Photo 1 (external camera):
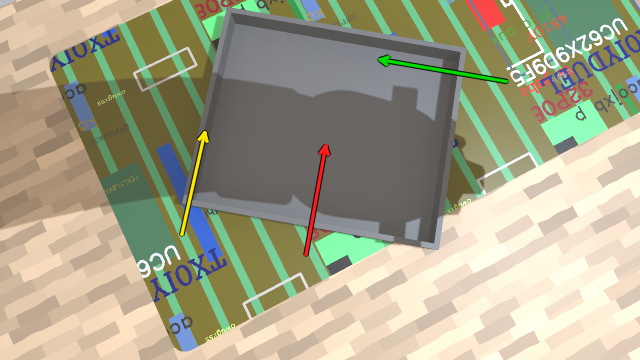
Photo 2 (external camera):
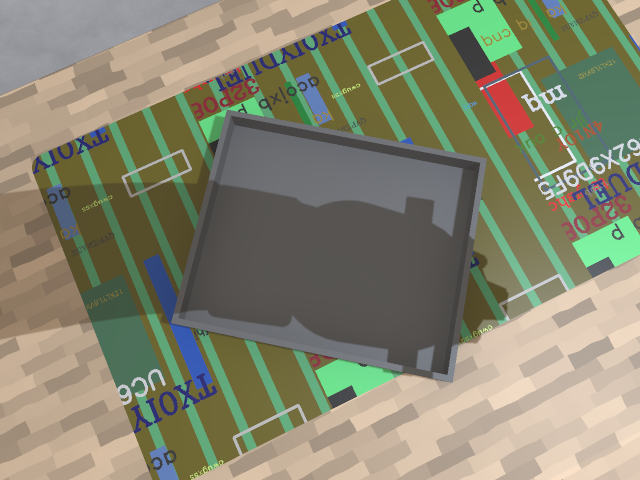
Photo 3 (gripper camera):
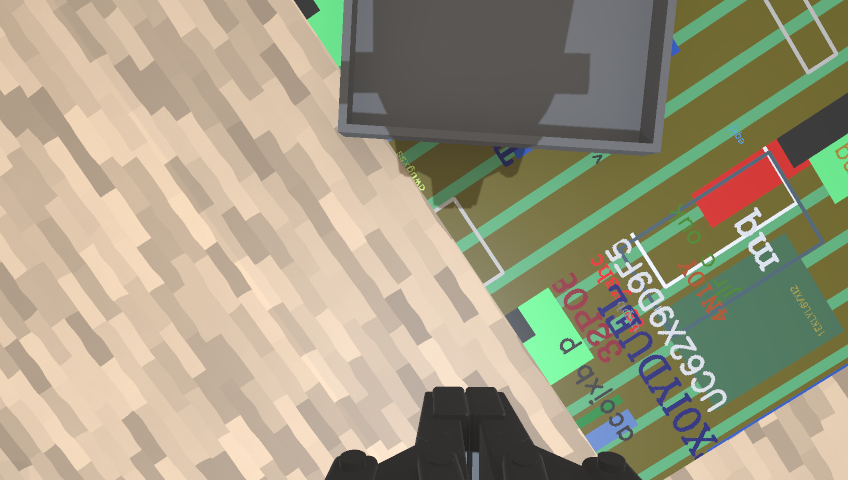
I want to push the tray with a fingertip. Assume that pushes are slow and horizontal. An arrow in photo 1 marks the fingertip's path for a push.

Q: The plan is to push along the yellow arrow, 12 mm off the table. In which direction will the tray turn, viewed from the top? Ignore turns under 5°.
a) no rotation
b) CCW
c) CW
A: c
